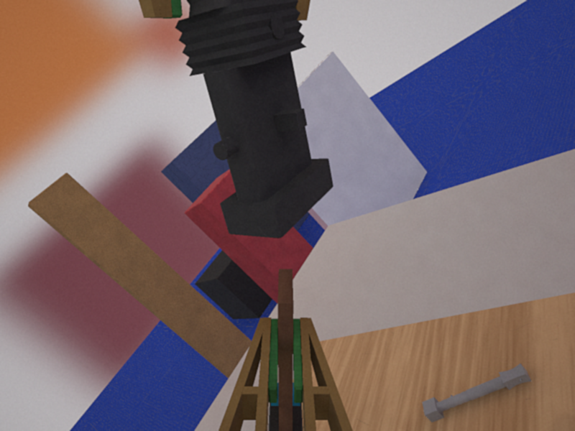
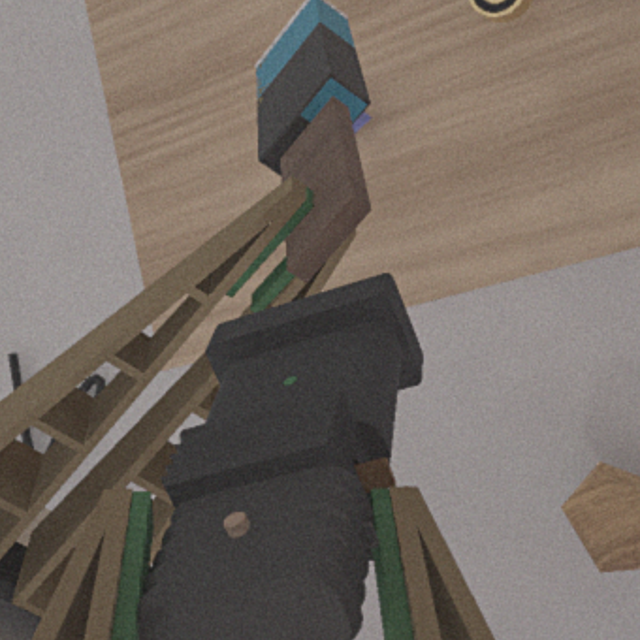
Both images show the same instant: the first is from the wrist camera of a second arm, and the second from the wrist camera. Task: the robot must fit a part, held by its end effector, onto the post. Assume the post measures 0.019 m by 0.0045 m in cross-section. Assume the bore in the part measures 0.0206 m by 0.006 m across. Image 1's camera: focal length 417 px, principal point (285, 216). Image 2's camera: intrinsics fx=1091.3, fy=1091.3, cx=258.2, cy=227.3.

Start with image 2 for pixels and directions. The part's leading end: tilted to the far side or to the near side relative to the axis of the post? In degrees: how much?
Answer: Far side, 8°
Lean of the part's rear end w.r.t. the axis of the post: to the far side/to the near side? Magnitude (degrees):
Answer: Near side, 8°
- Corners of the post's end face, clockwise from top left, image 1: (278, 269), (292, 269), (293, 303), (277, 303)
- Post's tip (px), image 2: (329, 240)
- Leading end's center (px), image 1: (284, 208)
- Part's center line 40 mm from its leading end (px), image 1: (247, 51)
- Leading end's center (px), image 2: (318, 341)
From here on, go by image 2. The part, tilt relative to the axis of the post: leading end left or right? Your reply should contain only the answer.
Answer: Right
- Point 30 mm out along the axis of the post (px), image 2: (341, 329)
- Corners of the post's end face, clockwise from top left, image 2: (352, 196), (371, 209), (306, 283), (287, 270)
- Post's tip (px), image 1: (285, 285)
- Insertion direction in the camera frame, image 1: [0.00, 0.92, 0.40]
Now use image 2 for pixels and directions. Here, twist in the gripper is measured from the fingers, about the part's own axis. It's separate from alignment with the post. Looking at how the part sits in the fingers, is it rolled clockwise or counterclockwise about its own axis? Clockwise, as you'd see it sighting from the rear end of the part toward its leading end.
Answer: Counterclockwise
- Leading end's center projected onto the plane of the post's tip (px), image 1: (284, 294)
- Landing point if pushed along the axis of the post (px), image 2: (310, 259)
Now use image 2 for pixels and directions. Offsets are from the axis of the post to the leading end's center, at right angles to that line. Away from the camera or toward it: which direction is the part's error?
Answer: Away from the camera.
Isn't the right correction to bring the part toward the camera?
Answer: Yes
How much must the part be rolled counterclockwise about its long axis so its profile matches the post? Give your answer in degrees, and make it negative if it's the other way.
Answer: +30
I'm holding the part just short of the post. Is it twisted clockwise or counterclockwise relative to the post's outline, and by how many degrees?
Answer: Clockwise, 30 degrees.
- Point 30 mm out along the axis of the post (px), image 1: (285, 192)
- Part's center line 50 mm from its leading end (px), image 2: (269, 526)
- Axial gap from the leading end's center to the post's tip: 27.3 mm
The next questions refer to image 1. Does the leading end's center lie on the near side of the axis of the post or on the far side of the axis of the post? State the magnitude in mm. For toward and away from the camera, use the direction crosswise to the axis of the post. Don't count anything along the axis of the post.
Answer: Near side, 5.2 mm
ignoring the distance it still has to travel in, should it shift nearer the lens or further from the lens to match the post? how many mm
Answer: further from the lens, 5.2 mm
